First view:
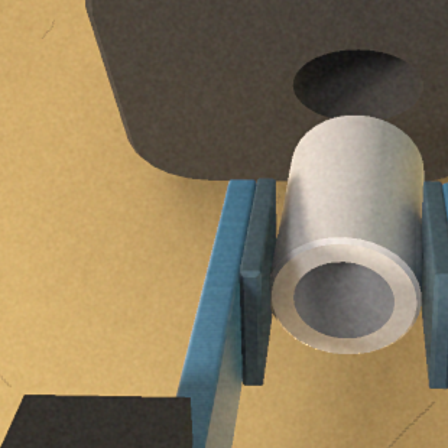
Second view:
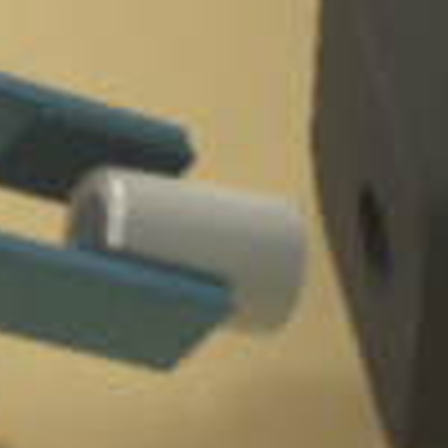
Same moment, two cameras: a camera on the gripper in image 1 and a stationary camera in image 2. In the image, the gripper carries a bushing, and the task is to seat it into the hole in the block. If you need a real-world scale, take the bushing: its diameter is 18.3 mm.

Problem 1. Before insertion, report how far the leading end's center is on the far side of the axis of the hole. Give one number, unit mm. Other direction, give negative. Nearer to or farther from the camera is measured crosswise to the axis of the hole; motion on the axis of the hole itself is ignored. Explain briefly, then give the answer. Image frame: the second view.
The second view: leading end at [272, 269], hole at [376, 251]
The first view: leading end at [357, 171], hole at [357, 87]
Let g be the gap along the axis, d the offset away from the second view's camera, and s the offset downward in the second view
s ≈ 0.1 mm
In the second view it looks 13.7 mm out along the axis: 0.98 g + 0.19 d = 13.7
In the first view it looks 0.1 mm across the axis (right is positive): -0.58 d + 0.82 s = 0.1
Solving: g = 14.0 mm, d = 0.0 mm
Answer: 0.0

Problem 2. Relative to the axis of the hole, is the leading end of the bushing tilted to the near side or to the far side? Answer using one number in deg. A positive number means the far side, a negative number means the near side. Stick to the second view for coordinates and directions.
20

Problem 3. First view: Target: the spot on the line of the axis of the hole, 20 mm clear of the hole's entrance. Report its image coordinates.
[356, 210]

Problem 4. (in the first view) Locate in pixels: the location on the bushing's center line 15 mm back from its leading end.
[350, 238]

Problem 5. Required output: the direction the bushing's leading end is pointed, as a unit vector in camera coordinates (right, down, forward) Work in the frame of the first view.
[0.07, -0.56, 0.82]

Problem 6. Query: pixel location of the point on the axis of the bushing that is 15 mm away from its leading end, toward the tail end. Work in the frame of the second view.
[170, 251]

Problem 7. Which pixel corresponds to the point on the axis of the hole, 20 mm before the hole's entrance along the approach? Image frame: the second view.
[227, 276]

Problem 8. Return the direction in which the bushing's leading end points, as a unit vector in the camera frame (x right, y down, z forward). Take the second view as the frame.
[0.89, 0.16, 0.43]

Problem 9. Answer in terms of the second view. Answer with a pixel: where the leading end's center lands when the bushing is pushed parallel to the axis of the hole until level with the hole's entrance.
[376, 251]

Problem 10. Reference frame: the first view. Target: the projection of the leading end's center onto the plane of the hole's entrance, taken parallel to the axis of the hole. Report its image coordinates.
[358, 87]

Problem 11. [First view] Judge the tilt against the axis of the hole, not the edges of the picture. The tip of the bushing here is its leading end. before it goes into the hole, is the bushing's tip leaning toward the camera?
no

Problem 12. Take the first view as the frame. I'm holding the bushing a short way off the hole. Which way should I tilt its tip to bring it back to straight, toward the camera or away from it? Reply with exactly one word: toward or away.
toward
